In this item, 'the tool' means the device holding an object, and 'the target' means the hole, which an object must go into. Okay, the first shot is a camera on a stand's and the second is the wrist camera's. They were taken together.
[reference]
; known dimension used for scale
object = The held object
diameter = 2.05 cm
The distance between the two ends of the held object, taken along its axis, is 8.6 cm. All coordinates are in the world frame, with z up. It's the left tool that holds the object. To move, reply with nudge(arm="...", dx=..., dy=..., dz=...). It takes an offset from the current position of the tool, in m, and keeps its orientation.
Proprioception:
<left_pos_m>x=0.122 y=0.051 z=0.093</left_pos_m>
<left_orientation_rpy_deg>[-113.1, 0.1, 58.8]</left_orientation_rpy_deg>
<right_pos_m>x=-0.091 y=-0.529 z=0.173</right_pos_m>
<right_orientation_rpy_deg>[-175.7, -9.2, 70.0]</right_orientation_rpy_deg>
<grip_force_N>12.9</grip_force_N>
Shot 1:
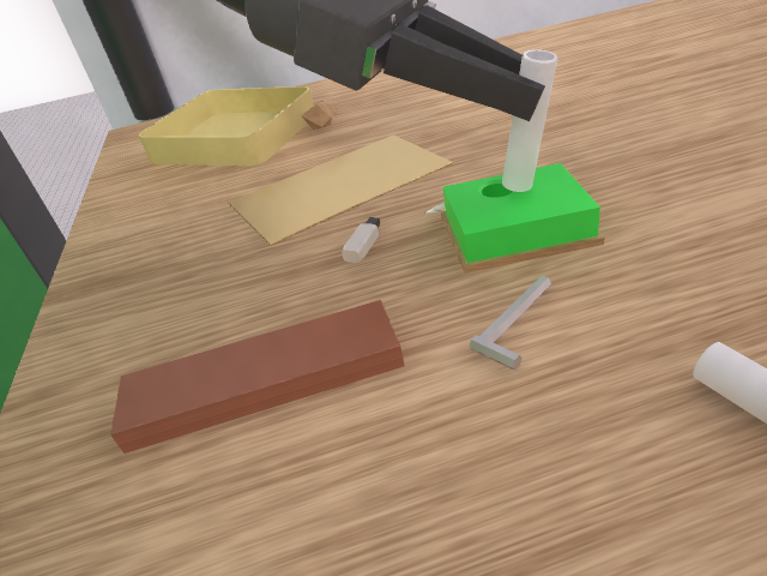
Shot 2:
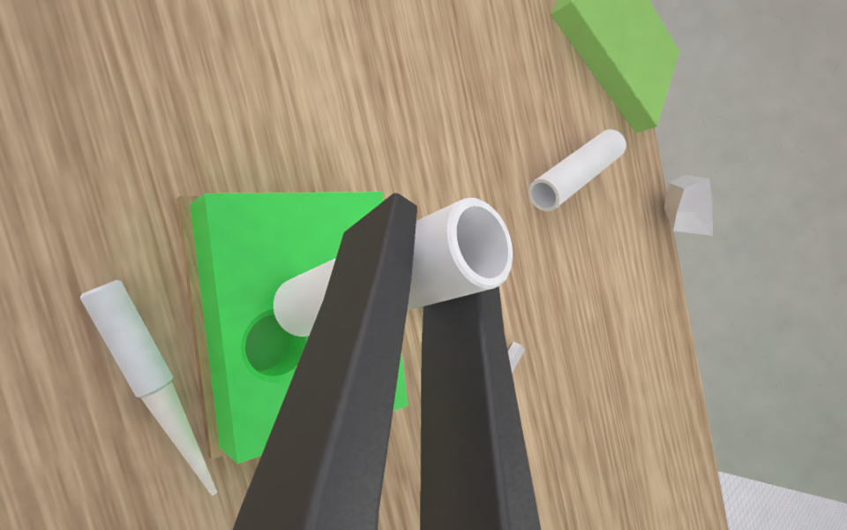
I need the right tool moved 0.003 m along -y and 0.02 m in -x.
nudge(arm="right", dx=-0.020, dy=-0.003, dz=0.000)

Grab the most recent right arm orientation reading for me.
[-175.7, -9.2, 70.0]
